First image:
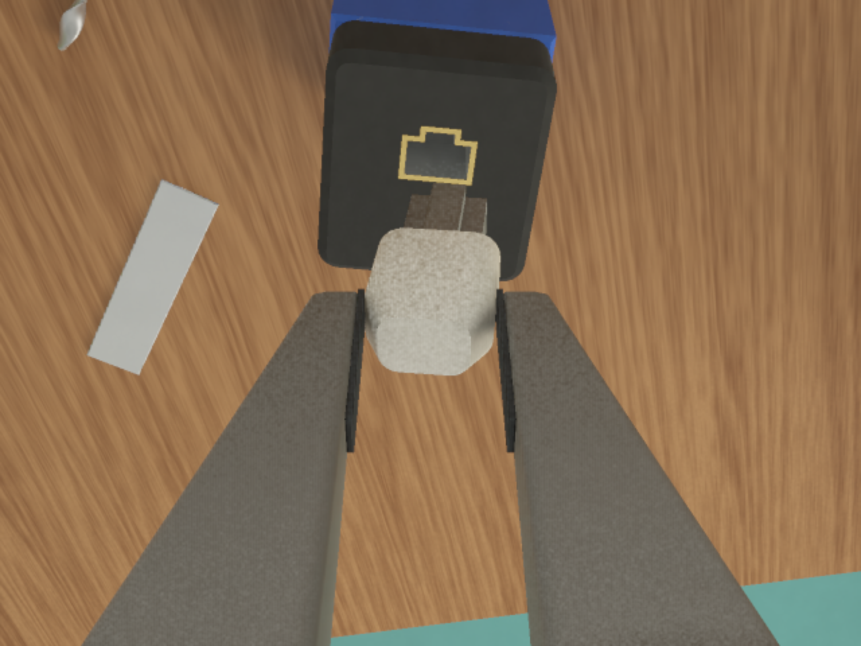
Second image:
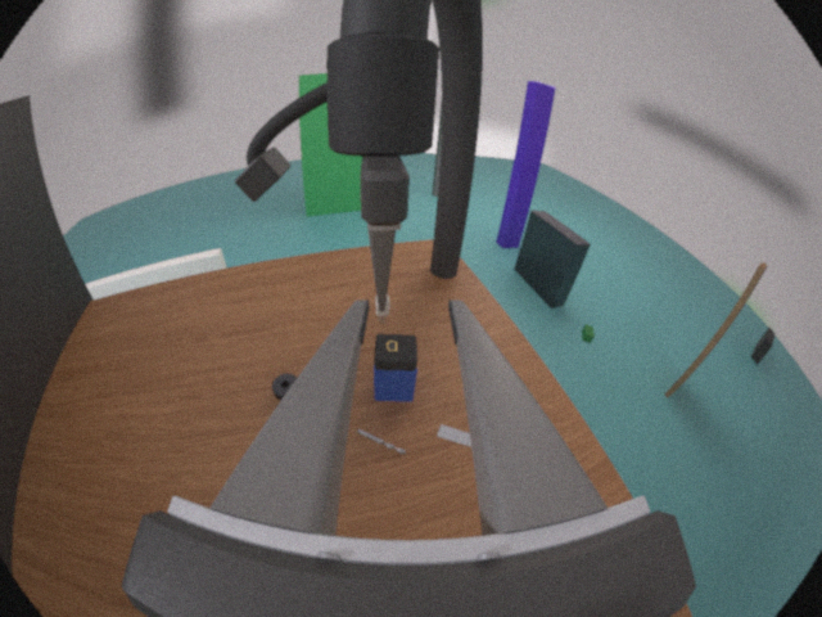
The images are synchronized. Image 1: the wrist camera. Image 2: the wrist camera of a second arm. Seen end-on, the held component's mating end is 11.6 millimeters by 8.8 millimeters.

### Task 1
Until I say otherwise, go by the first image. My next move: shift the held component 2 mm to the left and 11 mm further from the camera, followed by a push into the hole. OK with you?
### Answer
Not yet. Tilt the held component's rear end 6.2 degrees to the right, pivoting on its tip. Roll it 5.9 degrees clockwise, as seen from its rear end. Then make that move, and push it straight in.
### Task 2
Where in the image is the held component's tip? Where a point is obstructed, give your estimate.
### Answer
(449, 214)
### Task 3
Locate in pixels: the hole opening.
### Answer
(437, 160)
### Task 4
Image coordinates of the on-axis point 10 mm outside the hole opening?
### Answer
(437, 185)
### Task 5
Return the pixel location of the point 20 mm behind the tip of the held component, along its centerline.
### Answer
(435, 285)
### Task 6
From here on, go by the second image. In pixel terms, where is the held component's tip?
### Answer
(382, 319)
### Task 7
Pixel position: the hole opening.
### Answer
(392, 346)
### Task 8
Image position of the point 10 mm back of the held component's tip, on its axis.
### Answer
(382, 313)
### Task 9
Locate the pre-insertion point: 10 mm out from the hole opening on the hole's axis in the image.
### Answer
(392, 340)
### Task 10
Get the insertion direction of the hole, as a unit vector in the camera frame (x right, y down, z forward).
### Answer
[-0.06, 0.75, 0.65]
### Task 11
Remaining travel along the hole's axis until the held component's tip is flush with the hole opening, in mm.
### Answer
40 mm
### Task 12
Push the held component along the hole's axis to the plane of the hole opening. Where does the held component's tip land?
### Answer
(382, 345)
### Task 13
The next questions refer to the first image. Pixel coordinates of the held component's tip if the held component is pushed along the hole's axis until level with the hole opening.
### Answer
(446, 106)
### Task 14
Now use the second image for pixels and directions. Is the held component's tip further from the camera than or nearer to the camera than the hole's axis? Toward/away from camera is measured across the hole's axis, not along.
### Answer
Further
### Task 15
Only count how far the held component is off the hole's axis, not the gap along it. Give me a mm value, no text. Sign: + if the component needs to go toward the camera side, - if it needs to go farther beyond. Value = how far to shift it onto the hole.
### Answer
1
